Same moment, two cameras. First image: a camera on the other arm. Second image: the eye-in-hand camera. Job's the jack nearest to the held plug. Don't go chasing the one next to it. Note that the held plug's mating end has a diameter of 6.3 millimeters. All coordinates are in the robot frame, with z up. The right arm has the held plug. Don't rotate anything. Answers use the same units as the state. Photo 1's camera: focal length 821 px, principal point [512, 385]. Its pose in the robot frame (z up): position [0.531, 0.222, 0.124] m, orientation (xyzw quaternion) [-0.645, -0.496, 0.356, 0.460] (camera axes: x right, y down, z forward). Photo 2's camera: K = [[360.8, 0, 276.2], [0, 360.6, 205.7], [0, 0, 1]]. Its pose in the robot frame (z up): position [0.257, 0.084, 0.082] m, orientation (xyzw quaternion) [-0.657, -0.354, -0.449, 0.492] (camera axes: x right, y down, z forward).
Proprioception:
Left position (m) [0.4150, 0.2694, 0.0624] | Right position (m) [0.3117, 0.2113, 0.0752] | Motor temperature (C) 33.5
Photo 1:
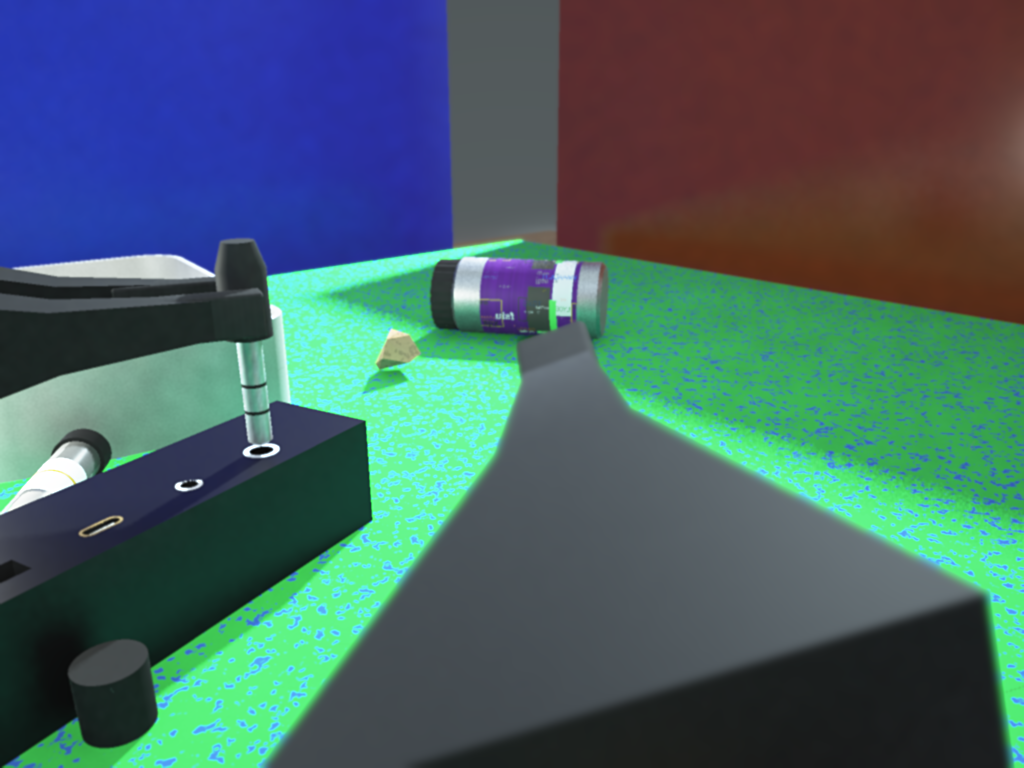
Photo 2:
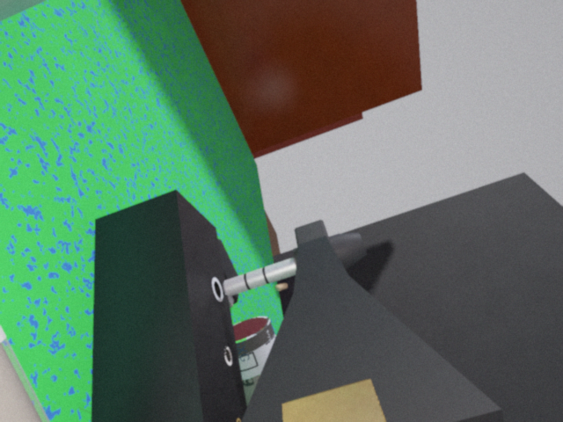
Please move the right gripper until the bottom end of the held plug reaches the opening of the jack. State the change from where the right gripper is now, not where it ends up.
[-0.0009, -0.0002, -0.0028]
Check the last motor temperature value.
33.5 C
